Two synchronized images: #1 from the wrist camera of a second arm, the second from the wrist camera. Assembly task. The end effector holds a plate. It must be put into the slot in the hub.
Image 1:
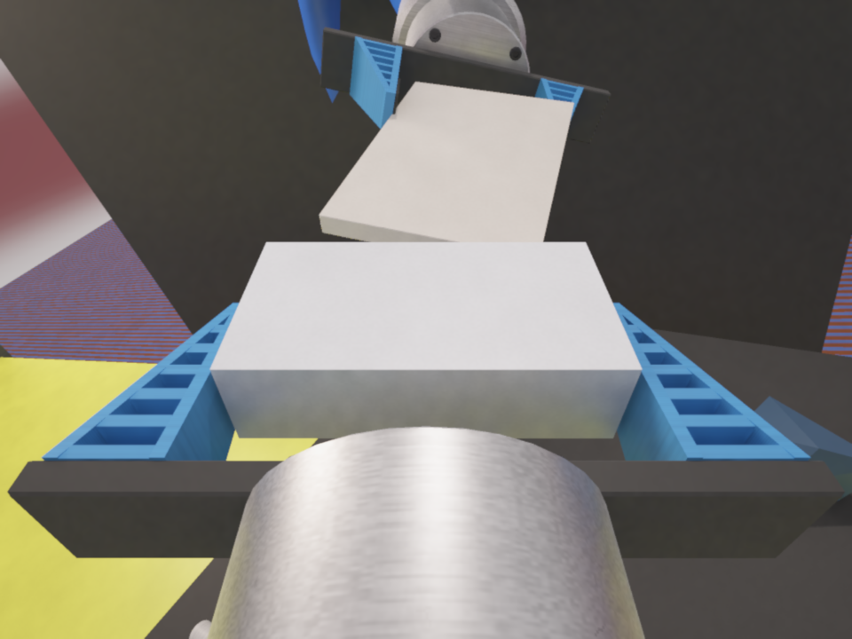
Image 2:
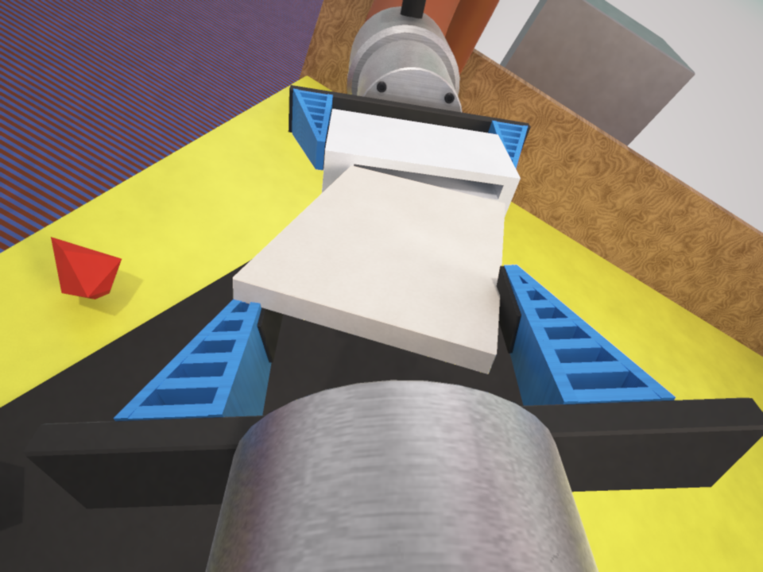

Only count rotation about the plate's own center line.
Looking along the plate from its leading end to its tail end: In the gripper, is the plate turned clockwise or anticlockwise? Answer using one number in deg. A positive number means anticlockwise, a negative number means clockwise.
11.7
